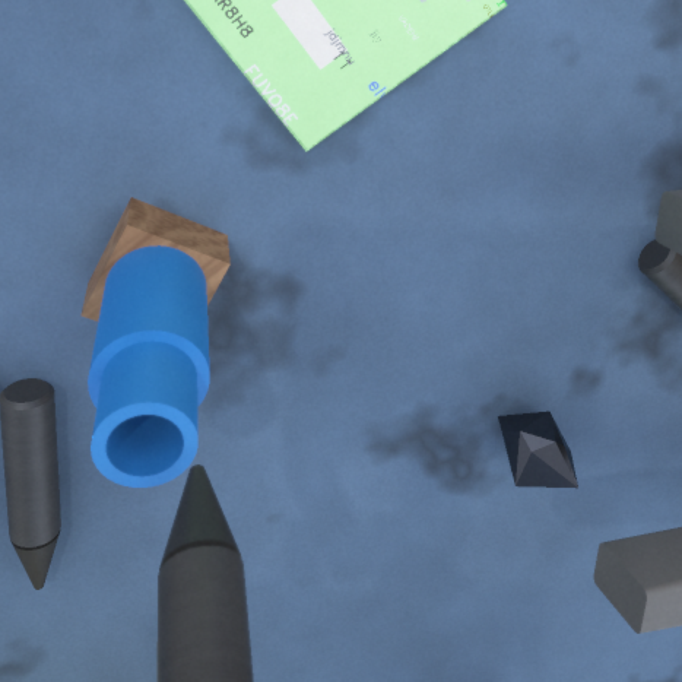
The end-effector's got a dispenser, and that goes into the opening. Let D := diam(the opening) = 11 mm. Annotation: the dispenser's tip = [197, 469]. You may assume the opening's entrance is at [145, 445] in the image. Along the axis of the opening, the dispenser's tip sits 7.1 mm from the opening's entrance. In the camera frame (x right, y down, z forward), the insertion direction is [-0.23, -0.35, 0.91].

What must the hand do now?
Swing the dispenser's rear end 9.9 deg toward the camera, pivoting on its tip. Shift the dispenser 7.3 mm left and 1.0 mm away from the camera. Then slide it straight in.
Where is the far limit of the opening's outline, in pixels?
[144, 476]
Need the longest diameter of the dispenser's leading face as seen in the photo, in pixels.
15 px
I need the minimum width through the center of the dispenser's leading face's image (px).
10 px
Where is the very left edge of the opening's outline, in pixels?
[105, 448]
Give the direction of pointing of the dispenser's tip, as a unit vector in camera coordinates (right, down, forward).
[-0.24, -0.51, 0.83]
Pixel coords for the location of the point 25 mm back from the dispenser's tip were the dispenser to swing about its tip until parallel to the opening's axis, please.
[198, 615]
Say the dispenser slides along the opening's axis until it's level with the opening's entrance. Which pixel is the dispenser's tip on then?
[196, 437]
